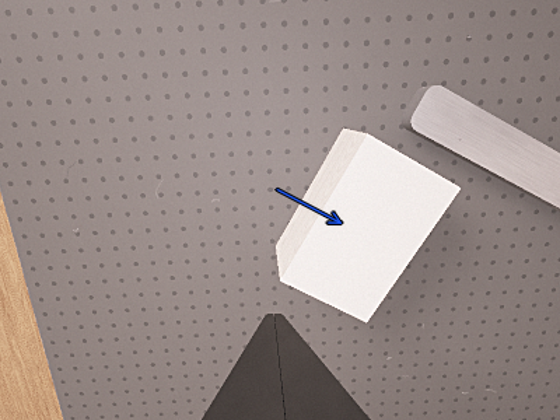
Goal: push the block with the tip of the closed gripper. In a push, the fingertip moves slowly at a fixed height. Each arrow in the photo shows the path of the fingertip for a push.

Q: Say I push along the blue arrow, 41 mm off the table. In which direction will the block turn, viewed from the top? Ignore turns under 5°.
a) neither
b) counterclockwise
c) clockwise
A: a
